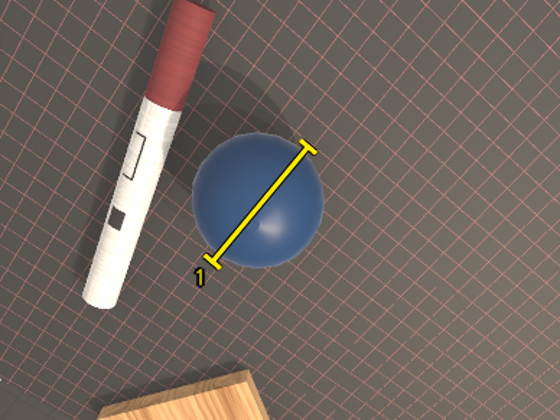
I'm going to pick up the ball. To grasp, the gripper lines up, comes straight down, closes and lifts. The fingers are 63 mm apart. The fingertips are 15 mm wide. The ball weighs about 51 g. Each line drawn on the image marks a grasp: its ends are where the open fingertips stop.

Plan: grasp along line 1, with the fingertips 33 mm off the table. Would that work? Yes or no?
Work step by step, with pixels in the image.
Open fingertips: (212, 261) and (308, 146)
Way in: clear.
The fingers overlap it by 22 mm from their tips.
Width at the pads: 52 mm
Once gripped, the pads press on it about 10° from head-on.
Weight: about 51 g
Center of mass: (258, 201), 1 mm horizontally from the middle of where it's gripped
The pads can hold that.
Answer: Yes
